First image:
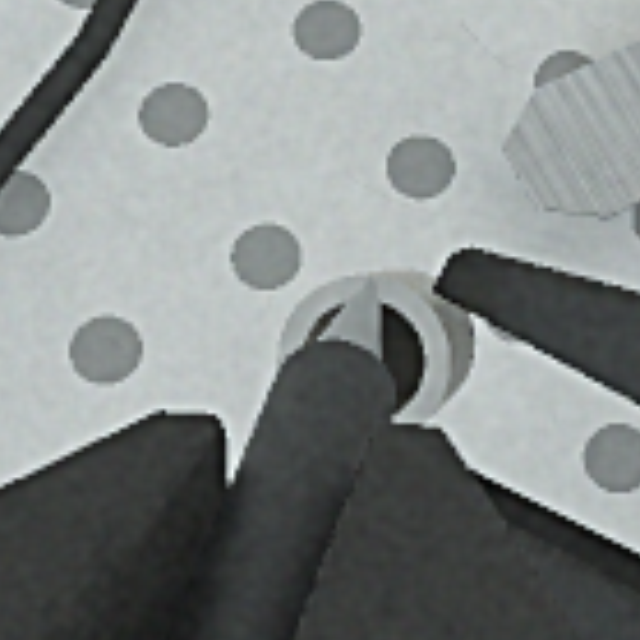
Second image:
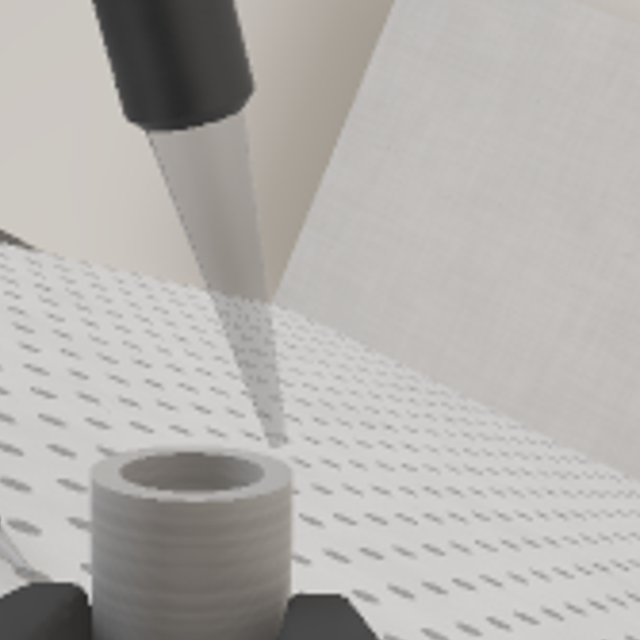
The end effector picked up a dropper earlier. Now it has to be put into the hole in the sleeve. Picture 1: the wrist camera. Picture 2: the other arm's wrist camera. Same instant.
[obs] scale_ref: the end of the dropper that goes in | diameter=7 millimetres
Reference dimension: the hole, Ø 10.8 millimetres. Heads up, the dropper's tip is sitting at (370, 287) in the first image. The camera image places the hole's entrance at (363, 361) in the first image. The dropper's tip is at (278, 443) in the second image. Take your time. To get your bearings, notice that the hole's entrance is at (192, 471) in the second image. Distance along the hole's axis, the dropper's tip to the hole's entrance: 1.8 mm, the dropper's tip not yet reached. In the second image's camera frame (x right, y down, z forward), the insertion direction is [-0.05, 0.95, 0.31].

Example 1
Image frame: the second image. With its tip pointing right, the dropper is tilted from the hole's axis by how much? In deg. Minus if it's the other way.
15
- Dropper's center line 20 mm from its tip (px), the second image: (212, 188)
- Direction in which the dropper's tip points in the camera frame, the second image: [0.19, 0.87, 0.46]
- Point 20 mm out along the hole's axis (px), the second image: (193, 200)
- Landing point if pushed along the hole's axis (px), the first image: (373, 286)
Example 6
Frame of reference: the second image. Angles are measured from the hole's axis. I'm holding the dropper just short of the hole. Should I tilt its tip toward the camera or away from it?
Toward the camera.
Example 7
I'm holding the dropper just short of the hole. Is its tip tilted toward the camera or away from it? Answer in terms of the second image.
Away from the camera.
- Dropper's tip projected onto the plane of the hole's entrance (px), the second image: (277, 467)
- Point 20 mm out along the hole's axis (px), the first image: (327, 379)
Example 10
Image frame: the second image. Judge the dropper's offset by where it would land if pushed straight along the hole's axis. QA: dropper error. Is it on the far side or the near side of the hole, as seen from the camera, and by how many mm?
Far side, 1.7 mm
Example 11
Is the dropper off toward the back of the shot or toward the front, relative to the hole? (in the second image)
Toward the back
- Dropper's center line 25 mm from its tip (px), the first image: (336, 392)
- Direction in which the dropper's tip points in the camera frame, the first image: [-0.01, -0.34, 0.94]
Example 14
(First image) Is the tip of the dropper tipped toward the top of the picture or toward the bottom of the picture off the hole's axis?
Up
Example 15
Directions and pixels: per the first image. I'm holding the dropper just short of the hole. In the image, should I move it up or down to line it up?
down
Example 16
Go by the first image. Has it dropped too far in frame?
No
